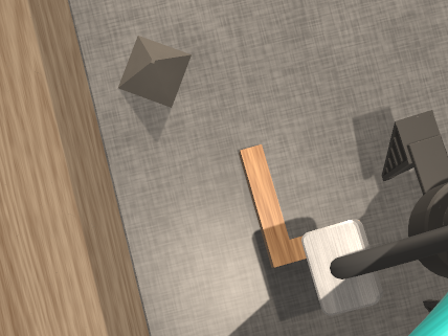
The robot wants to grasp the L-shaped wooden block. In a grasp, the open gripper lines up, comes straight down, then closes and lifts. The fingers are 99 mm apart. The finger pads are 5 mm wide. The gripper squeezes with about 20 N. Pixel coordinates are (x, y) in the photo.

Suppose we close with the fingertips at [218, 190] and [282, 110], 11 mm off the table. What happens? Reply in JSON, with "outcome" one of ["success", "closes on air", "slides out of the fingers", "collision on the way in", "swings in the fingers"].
{"outcome": "slides out of the fingers"}
